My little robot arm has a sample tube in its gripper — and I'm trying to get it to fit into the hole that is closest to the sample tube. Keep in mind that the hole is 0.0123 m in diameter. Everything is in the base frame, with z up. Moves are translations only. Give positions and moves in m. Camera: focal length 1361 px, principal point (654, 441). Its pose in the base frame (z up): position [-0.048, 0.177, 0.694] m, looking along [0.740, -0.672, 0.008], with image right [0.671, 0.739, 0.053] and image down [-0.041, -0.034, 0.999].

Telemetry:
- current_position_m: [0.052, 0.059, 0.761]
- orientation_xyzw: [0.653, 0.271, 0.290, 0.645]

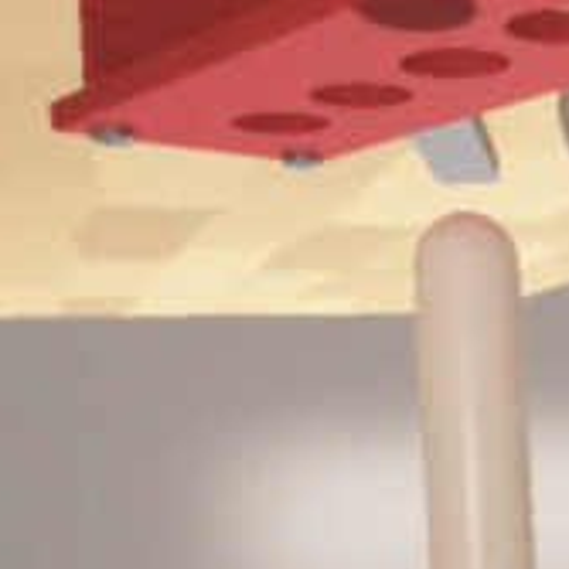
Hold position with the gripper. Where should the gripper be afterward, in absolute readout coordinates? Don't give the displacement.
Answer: [0.052, 0.059, 0.761]
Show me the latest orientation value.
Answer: [0.653, 0.271, 0.290, 0.645]
